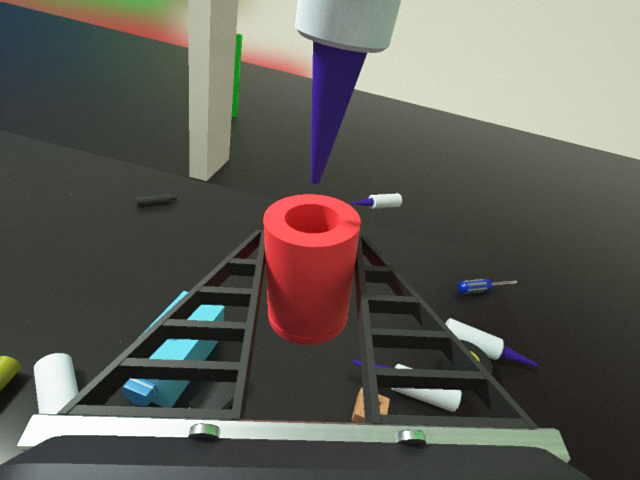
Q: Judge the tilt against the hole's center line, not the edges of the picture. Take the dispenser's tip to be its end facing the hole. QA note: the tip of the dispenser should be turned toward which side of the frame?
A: Right
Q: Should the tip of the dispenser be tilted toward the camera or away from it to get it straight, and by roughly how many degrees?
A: Toward the camera, 2°
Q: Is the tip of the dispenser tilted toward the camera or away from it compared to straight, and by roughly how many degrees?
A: Away from the camera, 2°
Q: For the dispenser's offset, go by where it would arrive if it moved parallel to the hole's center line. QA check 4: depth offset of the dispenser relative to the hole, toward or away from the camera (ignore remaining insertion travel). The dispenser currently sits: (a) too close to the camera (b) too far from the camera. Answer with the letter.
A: b
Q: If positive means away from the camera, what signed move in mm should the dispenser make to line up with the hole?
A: -2 mm
